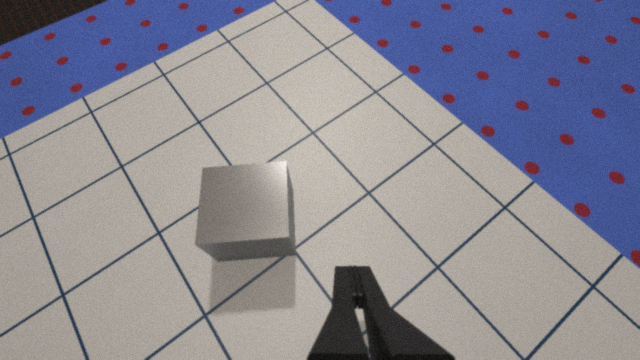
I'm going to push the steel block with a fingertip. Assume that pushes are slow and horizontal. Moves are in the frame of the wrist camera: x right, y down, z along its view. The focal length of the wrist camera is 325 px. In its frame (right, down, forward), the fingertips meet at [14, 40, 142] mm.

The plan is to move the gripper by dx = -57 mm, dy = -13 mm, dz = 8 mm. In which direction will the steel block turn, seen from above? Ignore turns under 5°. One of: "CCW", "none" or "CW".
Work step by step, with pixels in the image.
The push goes from [352, 271] to [227, 237].
In the image, it goes mostly left.
The center of mass is at [251, 213]. Projected to the push's height, it's at [247, 207].
The push's line passes below the center of mass.
Pushing left, below the center of mass, turns it clockwise.
Answer: CW

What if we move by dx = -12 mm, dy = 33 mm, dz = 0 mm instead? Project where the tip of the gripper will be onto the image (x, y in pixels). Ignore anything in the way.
[323, 346]

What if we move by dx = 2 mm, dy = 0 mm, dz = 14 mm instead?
[353, 263]
